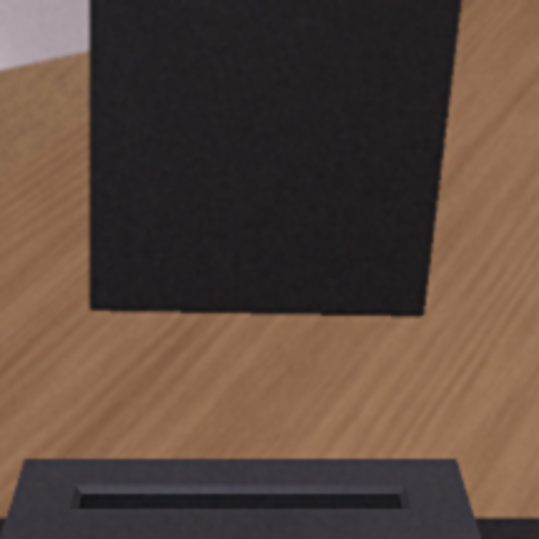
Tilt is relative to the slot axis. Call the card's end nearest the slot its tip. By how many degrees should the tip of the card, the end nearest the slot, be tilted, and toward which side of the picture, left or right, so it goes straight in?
3° to the right
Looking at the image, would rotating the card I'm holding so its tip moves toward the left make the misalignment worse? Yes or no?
Yes
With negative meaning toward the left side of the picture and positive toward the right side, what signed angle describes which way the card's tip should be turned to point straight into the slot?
+3°
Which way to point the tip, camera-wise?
Away from the camera.
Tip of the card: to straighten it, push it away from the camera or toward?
Away
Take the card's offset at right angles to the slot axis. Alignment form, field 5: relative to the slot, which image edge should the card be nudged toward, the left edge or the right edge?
Left edge
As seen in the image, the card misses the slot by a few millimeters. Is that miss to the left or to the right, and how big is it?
To the right, 1 mm
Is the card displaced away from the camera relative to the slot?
Yes
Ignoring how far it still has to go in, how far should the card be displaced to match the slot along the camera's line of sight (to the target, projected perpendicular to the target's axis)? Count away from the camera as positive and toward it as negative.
-2 mm
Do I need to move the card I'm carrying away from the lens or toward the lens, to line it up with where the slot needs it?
I need to move it toward the lens.
